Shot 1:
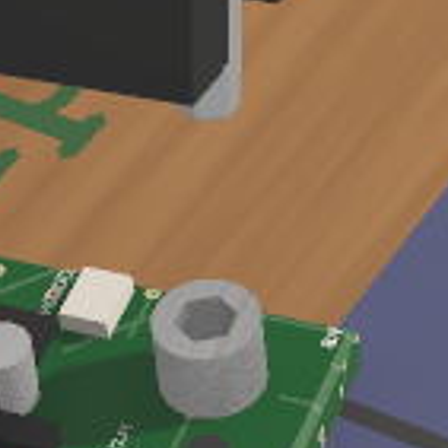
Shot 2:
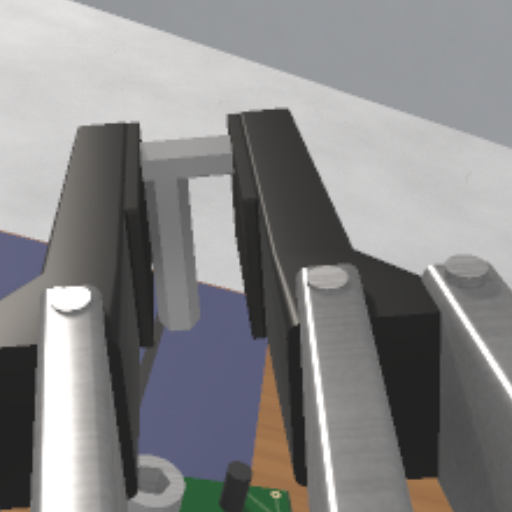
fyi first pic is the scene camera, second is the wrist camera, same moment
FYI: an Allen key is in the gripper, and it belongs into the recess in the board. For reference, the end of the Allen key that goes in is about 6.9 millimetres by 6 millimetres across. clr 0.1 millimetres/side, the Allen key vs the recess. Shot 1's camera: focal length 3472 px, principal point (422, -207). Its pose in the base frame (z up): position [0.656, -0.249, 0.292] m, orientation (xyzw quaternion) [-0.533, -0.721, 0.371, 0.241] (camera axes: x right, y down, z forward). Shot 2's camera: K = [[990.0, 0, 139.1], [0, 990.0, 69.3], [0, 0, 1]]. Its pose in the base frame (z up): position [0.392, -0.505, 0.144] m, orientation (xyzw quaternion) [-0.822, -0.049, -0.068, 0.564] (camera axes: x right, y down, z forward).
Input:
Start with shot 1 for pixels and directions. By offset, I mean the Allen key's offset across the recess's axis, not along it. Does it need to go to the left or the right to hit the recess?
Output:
left
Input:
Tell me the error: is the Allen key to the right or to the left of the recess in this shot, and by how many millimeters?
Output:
To the right, 3 millimeters
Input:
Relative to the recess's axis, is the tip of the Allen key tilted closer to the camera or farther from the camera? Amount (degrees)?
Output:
closer, 14°
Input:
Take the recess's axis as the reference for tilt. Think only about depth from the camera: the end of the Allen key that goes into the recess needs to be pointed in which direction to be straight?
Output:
Away from the camera
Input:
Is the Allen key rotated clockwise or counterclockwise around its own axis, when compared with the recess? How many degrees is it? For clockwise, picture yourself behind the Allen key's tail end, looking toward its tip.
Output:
0°
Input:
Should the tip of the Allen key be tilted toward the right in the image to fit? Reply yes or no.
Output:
yes
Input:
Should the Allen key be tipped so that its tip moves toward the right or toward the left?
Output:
Its tip should move toward the right.
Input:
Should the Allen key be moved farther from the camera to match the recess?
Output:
Yes
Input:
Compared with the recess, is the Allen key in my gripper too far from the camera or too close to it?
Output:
It's too close to the camera.
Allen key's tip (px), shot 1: (207, 108)
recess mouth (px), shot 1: (206, 318)
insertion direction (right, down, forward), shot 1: [0.05, 0.79, 0.61]
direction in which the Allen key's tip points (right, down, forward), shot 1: [-0.03, 0.92, 0.39]
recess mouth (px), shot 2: (150, 480)
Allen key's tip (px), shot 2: (180, 321)
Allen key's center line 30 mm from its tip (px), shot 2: (163, 160)
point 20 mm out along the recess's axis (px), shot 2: (171, 388)
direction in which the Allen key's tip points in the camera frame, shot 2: [0.10, 0.93, 0.36]
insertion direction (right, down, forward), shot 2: [-0.17, 0.92, 0.35]
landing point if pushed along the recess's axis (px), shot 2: (147, 467)
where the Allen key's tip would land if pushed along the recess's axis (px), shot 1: (232, 320)
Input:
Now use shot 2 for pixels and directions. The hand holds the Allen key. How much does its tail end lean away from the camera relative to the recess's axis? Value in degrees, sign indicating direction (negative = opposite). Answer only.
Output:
-3
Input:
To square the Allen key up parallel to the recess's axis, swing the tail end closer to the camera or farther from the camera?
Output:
farther
